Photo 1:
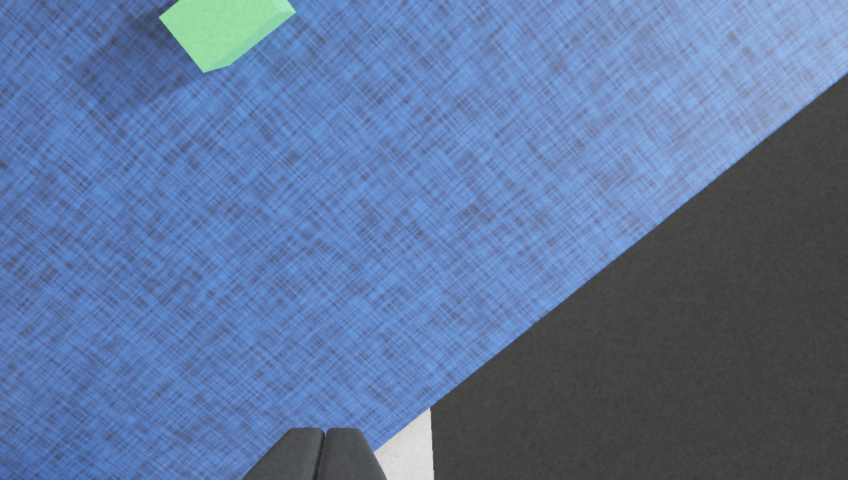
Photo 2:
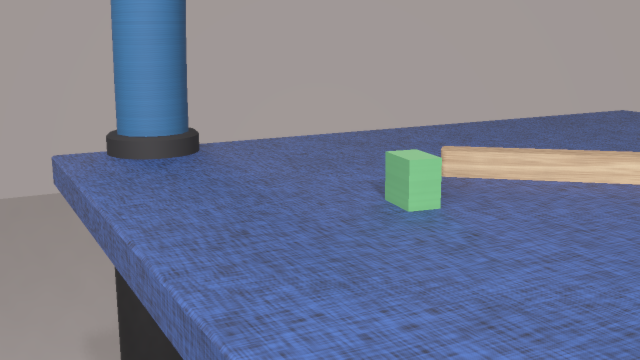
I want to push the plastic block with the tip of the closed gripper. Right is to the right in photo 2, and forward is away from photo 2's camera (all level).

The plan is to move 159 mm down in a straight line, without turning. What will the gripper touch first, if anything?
Nothing
